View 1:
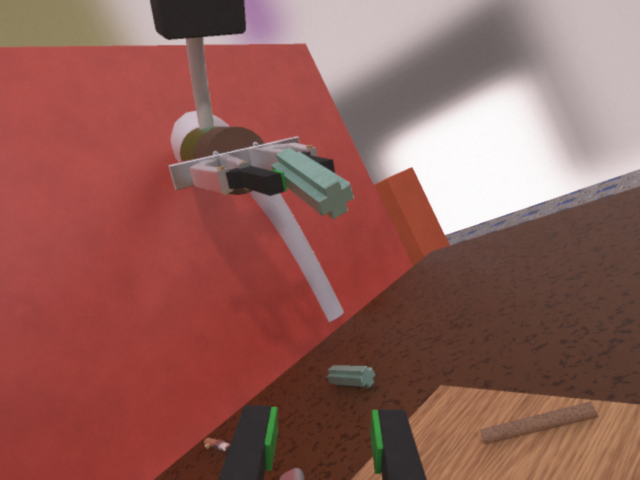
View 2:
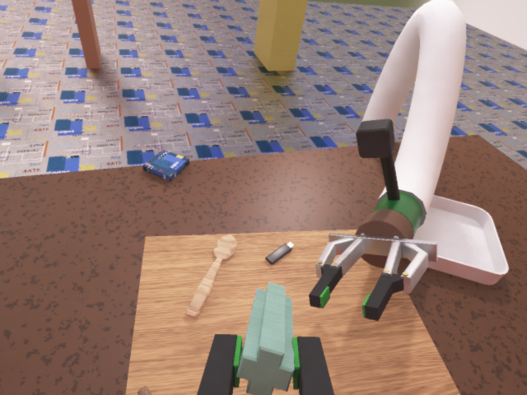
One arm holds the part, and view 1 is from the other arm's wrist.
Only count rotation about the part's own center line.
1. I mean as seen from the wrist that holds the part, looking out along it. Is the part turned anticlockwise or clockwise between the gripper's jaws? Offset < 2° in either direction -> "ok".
Clockwise
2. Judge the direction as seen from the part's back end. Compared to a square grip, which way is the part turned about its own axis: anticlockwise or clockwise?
Clockwise
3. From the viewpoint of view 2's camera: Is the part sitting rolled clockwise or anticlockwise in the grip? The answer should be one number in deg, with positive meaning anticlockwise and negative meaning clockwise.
-14.2
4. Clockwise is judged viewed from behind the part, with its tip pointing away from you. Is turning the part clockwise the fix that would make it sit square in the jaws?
No
